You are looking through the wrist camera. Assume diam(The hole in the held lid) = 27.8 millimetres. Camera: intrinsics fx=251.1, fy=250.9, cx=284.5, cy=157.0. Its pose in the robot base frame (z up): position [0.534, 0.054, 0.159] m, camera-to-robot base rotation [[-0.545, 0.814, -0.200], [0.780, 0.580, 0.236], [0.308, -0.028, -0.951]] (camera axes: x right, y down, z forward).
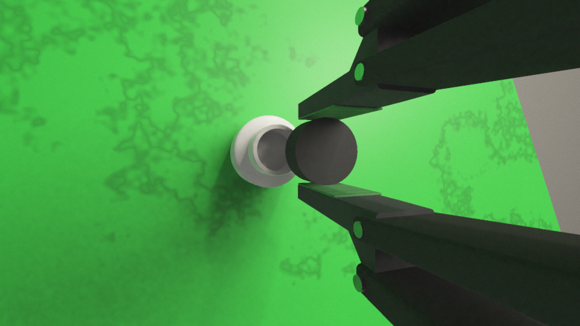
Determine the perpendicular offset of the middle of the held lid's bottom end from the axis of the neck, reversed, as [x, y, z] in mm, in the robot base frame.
[10.2, -15.7, 0.0]
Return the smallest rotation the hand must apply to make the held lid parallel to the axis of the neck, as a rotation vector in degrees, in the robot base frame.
[1, -3, 0]
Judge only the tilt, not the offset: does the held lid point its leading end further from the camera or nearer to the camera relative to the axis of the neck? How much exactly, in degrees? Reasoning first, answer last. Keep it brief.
Leading end at [313, 151]
10 mm back along its center line: [322, 151]
If it were straight, that would be at [322, 150]
The difference has a component of 0.4 px nearer to the camera
At about 1.86 px/mm, that's 0.4 / 1.86 = 0.2 mm
Its back end leans asin(0.2 / 10) = 1° that way, so its leading end points further from the camera
So: 1 degree further
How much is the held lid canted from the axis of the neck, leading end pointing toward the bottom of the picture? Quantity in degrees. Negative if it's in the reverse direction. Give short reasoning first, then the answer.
Leading end at [313, 151]
10 mm back along its center line: [322, 151]
If it were straight, that would be at [322, 150]
The difference has a component of 1.0 px toward the bottom of the picture
At about 2.05 px/mm, that's 1.0 / 2.05 = 0.5 mm
Its back end leans asin(0.5 / 10) = 3° that way, so its leading end points toward the top of the picture
So: -3
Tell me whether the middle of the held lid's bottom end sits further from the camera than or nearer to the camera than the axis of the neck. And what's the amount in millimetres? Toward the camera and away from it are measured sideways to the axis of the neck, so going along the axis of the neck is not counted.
18.4 mm further
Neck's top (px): [278, 149]
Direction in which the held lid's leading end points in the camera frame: [-0.29, -0.02, 0.96]
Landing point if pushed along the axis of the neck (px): [311, 151]
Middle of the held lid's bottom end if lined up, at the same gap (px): [279, 149]
